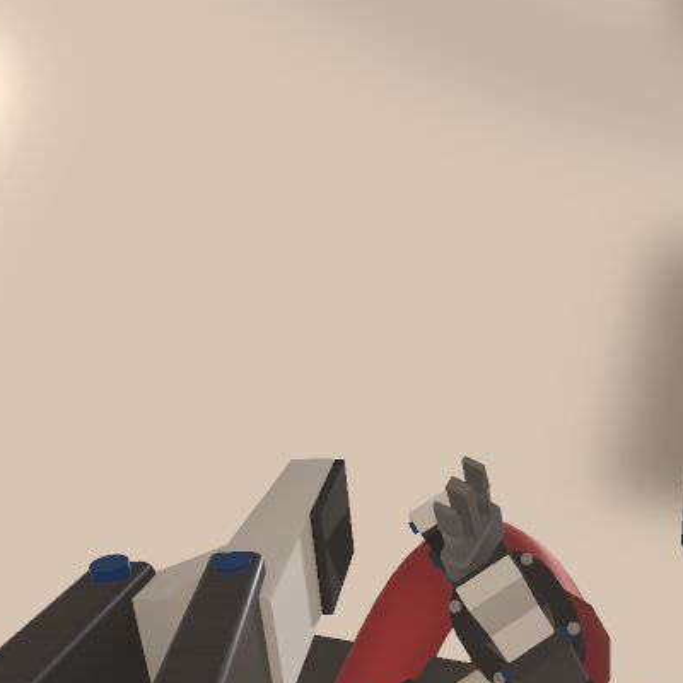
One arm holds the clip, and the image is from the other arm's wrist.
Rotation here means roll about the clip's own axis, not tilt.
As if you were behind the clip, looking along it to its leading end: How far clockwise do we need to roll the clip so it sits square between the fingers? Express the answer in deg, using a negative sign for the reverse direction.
-29
